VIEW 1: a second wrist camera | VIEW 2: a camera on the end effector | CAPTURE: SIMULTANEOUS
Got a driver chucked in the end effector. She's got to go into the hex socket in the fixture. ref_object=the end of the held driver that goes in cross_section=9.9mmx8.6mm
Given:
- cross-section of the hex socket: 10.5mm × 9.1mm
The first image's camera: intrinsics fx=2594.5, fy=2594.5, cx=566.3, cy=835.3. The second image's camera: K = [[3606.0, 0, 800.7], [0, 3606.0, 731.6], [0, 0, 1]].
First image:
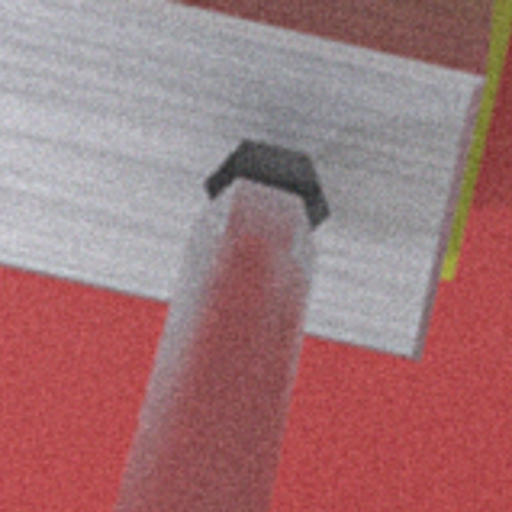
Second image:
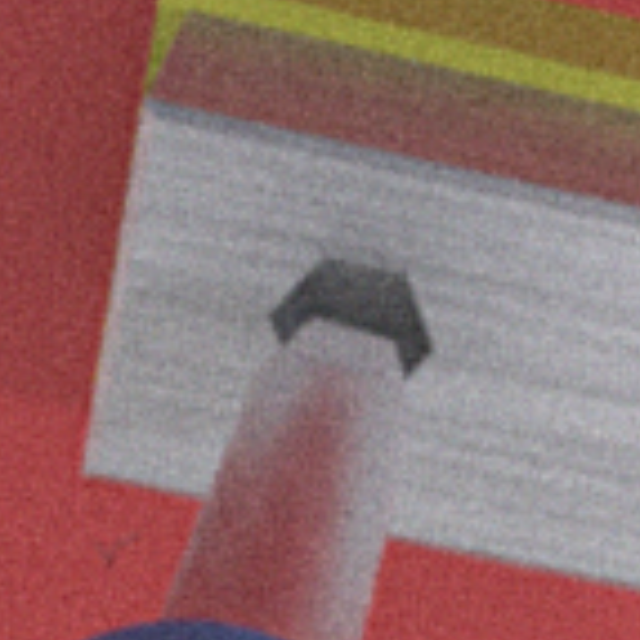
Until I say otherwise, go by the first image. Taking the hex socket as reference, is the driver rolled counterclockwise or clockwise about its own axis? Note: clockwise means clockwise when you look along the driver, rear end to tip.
clockwise
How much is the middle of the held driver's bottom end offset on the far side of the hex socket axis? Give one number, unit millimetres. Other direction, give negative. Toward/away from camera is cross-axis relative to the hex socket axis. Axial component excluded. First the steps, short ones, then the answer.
The first image: tip at (257, 232), hex socket at (267, 198)
The second image: tip at (336, 392), hex socket at (351, 332)
Let g be the gap along the axis, d the offset away from the first image's camera, and s the offset to the right in the first image
s ≈ 0.0 mm
In the first image it looks 2.7 mm out along the axis: 0.41 g + 0.91 d = 2.7
In the second image it looks 3.7 mm out along the axis: 0.34 g - 0.94 d - 0.03 s = 3.7
Solving: g = 8.5 mm, d = -0.9 mm
Answer: -0.9
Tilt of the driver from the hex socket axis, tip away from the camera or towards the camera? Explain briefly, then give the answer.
Tip at (257, 232)
30 mm back along its center line: (211, 432)
If it were straight, that would be at (207, 413)
The difference has a component of 17.3 px away from the camera
At about 12.81 px/mm, that's 17.3 / 12.81 = 1.4 mm
Its rear end leans asin(1.4 / 30) = 3° that way, so its tip points towards the camera
Answer: towards
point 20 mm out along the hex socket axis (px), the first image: (237, 306)
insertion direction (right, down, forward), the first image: [0.02, -0.60, 0.80]
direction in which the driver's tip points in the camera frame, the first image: [0.02, -0.64, 0.77]
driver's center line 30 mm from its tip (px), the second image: (281, 564)
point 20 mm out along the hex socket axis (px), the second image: (322, 449)
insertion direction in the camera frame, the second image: [-0.03, -0.43, 0.90]
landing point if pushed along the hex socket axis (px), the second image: (348, 345)
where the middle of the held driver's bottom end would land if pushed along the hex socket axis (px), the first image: (269, 189)
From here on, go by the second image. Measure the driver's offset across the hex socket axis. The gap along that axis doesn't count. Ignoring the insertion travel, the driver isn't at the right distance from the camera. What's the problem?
It's too far from the camera.
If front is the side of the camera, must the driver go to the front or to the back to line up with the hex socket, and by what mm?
To the front, 0.9 mm.
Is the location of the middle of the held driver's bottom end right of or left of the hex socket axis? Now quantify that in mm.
0.0 mm
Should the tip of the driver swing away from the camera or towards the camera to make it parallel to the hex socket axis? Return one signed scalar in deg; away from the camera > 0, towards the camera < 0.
-3
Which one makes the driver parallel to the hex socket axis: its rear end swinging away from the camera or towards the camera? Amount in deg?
away, 3°
